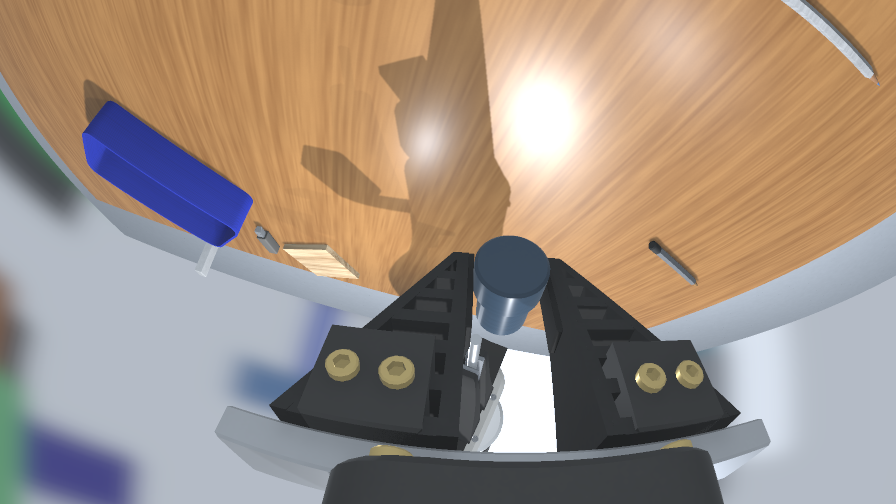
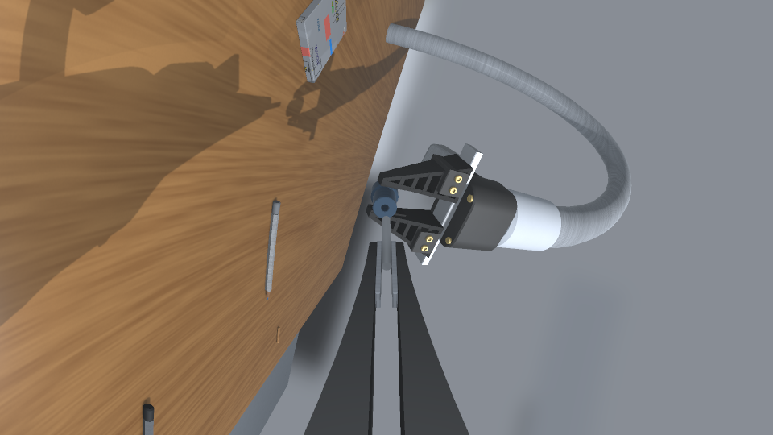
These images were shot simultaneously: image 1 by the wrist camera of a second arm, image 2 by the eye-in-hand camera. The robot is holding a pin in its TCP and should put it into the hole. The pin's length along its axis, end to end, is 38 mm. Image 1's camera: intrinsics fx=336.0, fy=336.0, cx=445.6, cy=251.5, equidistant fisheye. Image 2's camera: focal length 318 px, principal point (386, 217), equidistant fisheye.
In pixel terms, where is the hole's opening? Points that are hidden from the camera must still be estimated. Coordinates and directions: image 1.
(501, 312)
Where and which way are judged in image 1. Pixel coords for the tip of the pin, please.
(475, 339)
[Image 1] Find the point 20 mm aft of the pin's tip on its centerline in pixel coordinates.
(473, 358)
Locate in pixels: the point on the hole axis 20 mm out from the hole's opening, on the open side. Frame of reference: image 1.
(493, 339)
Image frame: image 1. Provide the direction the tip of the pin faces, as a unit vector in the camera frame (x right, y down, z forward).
[-0.02, -0.61, -0.79]
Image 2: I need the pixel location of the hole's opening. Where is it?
(384, 208)
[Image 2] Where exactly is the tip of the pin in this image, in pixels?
(386, 219)
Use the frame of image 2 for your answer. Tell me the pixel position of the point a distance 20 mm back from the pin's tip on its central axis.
(386, 241)
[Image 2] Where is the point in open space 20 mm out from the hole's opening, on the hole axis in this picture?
(384, 225)
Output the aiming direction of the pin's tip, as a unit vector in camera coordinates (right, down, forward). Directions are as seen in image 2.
[-0.01, -0.49, 0.87]
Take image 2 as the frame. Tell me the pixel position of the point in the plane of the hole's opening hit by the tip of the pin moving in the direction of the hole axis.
(385, 198)
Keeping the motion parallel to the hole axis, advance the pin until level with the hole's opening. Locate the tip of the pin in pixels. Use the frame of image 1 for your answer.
(480, 307)
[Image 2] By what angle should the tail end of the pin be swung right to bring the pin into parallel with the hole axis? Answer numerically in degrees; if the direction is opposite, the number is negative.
0
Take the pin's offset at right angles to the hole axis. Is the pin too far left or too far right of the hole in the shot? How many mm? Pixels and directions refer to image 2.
Right, 0.7 mm
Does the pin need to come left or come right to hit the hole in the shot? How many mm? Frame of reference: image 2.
Left, 0.7 mm
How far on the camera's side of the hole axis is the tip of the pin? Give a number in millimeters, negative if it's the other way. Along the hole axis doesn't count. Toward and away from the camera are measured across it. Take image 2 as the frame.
+6.1
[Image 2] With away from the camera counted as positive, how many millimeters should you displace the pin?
6.1 mm
